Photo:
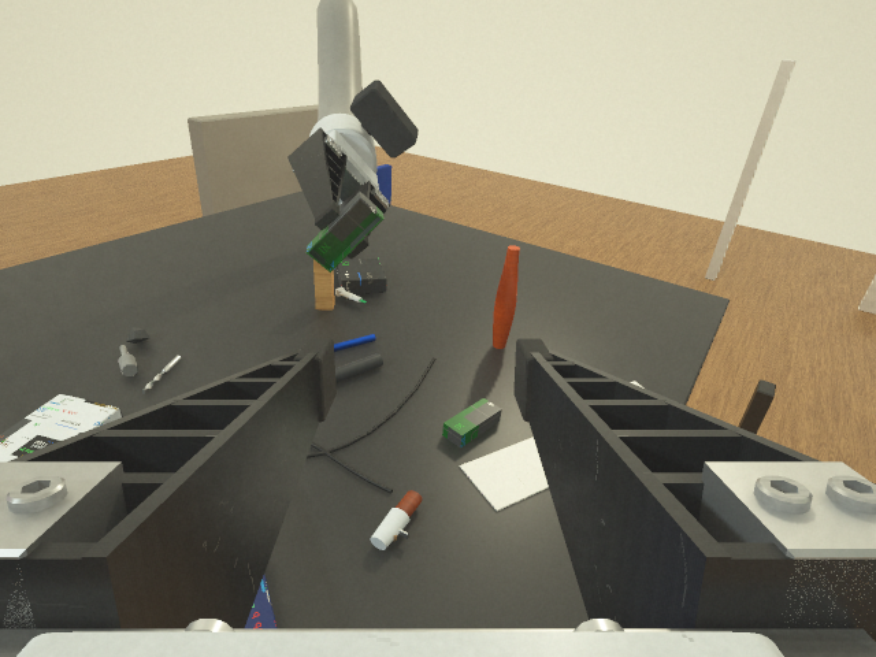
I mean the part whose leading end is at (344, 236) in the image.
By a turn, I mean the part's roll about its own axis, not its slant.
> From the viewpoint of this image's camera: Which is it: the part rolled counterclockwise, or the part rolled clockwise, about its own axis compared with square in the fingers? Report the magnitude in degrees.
4.7° counterclockwise
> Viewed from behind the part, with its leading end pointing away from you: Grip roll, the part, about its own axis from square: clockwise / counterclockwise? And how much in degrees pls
4.7° clockwise
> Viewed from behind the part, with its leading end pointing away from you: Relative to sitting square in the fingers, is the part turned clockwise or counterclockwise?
Clockwise
